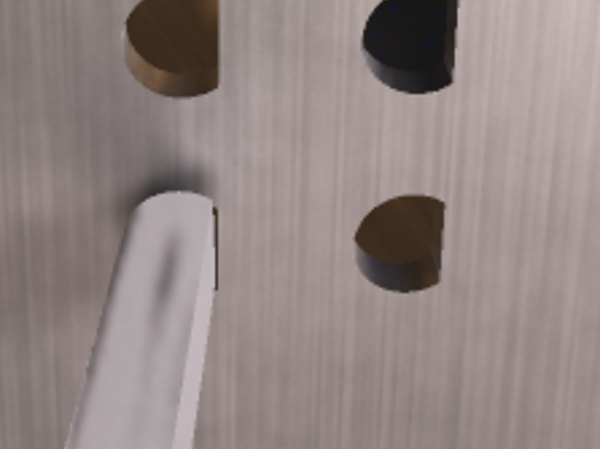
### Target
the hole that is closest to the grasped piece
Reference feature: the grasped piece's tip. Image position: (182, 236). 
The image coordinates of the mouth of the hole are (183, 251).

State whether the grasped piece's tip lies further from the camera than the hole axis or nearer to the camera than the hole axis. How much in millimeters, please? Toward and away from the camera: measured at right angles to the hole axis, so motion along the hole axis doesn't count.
Nearer, 3.6 mm

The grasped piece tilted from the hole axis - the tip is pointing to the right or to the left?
Right

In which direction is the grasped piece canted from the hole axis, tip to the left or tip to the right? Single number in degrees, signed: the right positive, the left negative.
5

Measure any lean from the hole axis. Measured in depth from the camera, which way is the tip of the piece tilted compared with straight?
Toward the camera

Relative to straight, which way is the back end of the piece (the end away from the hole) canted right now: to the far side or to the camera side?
Far side
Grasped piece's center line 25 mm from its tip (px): (149, 401)
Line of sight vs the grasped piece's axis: 41°
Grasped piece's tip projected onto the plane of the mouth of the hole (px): (182, 226)
